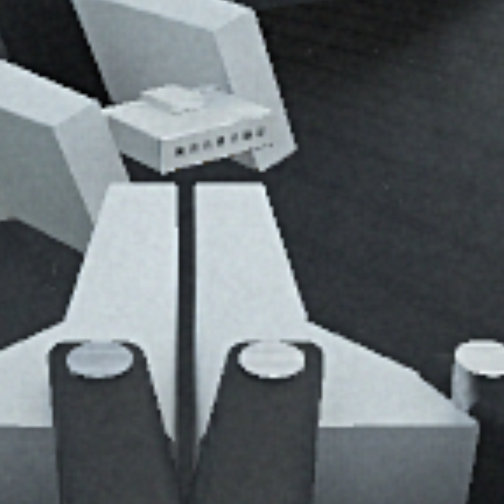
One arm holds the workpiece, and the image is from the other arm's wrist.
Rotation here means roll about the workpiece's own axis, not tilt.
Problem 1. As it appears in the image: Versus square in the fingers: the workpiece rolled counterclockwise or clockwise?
clockwise
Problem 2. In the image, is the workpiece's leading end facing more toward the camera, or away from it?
toward
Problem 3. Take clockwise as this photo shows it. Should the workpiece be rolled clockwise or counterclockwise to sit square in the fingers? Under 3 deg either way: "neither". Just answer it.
counterclockwise
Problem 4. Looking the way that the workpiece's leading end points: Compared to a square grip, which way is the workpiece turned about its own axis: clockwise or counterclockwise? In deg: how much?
counterclockwise, 18 deg
